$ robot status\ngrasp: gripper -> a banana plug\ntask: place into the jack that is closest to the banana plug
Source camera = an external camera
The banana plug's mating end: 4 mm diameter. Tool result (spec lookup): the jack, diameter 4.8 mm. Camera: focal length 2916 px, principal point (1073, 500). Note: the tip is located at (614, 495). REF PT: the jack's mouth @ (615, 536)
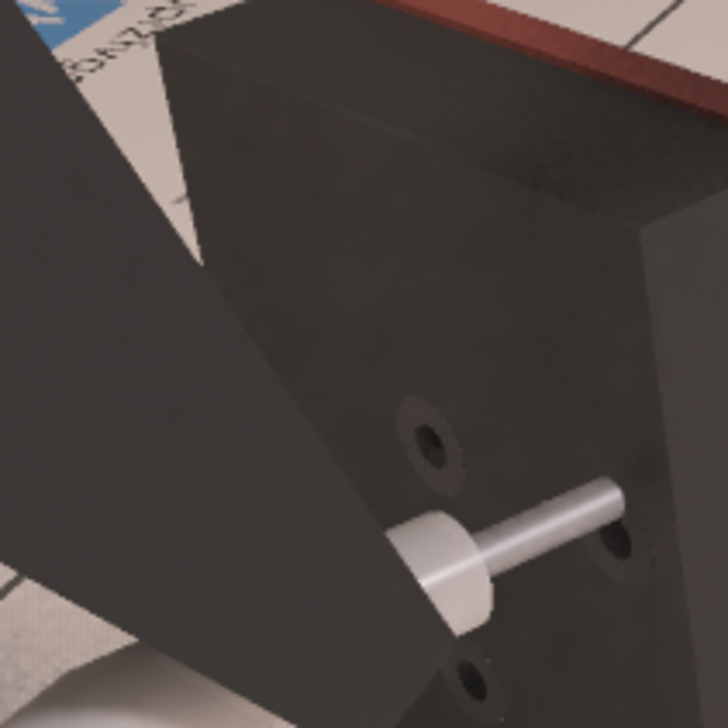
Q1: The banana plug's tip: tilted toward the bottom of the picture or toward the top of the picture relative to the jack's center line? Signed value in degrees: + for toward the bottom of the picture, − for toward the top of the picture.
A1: +3
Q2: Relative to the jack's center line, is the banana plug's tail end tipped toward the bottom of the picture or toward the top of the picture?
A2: Up
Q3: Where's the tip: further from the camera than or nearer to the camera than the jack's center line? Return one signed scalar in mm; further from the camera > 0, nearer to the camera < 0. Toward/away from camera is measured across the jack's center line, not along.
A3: -6.8
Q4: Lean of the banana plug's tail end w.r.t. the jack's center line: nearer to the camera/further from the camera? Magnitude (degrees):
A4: 2° nearer
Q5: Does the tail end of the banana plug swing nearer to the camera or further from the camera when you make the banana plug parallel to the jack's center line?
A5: Further
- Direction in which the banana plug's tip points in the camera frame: [0.67, -0.35, 0.65]
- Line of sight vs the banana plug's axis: 57°
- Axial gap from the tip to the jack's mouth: 2.0 mm
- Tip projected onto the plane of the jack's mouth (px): (631, 486)
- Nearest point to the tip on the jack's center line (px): (598, 545)
